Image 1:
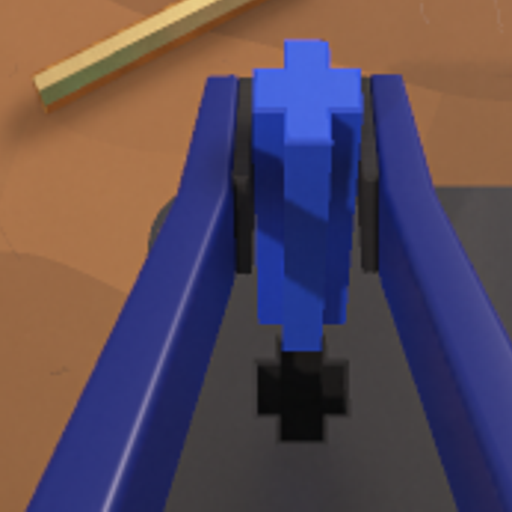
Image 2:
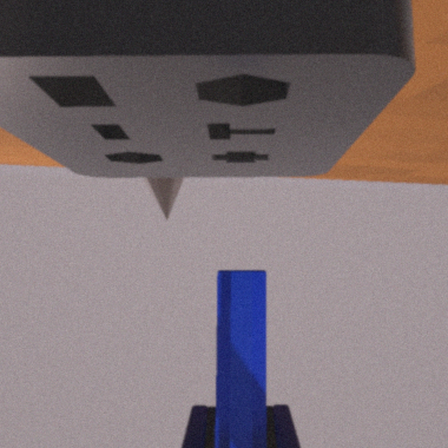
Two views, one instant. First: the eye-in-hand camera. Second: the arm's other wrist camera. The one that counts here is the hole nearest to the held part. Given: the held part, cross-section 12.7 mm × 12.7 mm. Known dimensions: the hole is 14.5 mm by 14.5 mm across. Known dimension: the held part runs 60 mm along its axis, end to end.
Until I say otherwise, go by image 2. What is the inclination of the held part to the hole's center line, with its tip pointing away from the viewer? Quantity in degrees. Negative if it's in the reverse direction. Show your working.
If it were straight, the held part would be seen about 90° from end-on
It's seen about 90° from end-on
Its rear end leans 90 - 90 = 0°
Final answer: 0
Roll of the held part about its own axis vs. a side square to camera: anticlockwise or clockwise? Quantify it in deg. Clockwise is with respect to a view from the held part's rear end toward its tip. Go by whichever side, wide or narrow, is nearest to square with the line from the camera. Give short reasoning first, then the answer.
Across its tip, its midline runs from [219, 269] to [264, 270]
Square to the camera, that would run from [219, 269] to [264, 270]
So it's rolled about 0°
Final answer: 0 deg
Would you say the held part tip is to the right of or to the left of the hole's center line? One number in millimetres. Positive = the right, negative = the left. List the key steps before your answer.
Tip at [241, 270], hole at [241, 157]
Gap along the axis ≈ 30.2 mm
Pushed straight in, it lands at [241, 158]
Its miss has a component of 0.2 px to the left
Scale that way ≈ 3.67 px/mm
Offset = 0.2 / 3.67 = 0.1 mm
Final answer: -0.1
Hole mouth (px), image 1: [301, 388]
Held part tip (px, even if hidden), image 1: [301, 305]
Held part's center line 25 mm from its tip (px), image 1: [303, 227]
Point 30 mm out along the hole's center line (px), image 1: [301, 312]
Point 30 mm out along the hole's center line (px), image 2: [241, 269]
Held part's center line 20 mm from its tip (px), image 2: [241, 348]
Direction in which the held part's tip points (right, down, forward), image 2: [0.01, -0.99, 0.16]
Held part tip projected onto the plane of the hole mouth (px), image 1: [301, 382]
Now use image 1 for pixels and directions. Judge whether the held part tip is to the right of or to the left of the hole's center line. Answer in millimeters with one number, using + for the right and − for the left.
0.0
